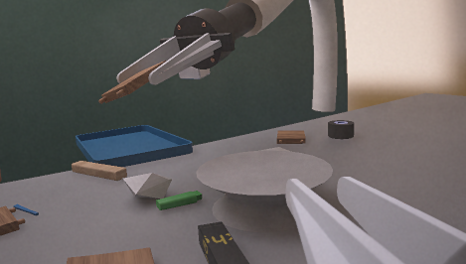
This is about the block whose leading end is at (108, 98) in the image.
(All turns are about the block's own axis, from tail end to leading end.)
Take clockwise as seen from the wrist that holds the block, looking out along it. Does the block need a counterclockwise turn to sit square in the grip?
Yes
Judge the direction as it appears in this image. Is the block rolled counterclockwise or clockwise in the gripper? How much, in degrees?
Counterclockwise, 15.2 degrees
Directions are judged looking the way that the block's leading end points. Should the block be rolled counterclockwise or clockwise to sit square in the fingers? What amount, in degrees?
Counterclockwise, 15.2 degrees
